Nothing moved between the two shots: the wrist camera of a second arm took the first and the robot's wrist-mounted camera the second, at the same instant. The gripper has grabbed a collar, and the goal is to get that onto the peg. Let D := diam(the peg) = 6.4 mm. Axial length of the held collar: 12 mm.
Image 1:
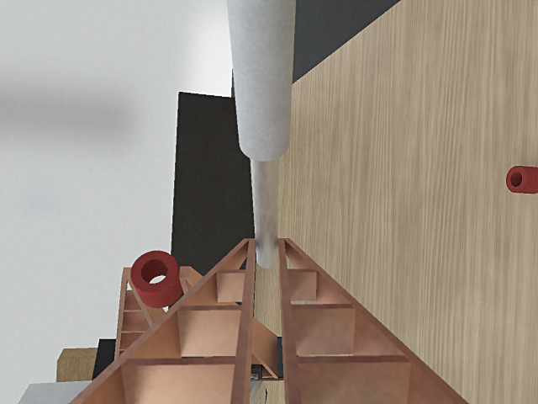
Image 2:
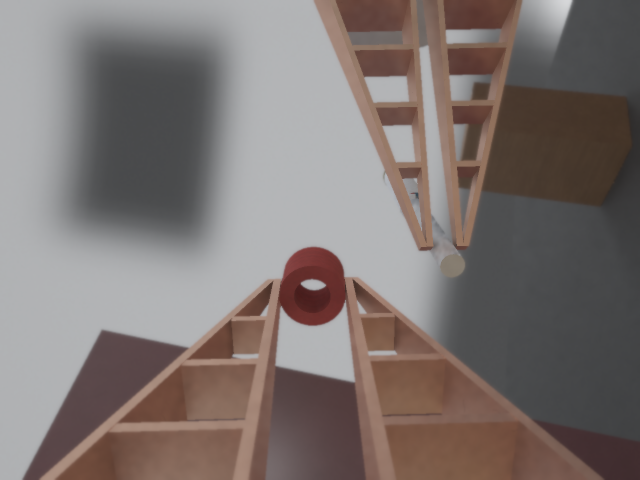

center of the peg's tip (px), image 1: (267, 258)
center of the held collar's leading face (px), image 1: (154, 271)
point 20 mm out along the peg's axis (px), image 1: (267, 286)
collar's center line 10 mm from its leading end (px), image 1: (159, 284)
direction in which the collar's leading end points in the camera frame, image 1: [0.03, -0.56, -0.83]
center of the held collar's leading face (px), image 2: (314, 274)
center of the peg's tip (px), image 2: (452, 265)
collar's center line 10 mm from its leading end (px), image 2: (312, 292)
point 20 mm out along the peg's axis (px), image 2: (474, 300)
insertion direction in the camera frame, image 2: [-0.02, -0.34, 0.94]
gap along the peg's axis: 6 mm
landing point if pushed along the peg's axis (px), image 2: (313, 265)
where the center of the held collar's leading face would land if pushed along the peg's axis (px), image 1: (150, 263)

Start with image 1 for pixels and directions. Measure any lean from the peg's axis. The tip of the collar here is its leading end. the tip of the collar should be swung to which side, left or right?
left

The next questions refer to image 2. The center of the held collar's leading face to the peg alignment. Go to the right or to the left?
right
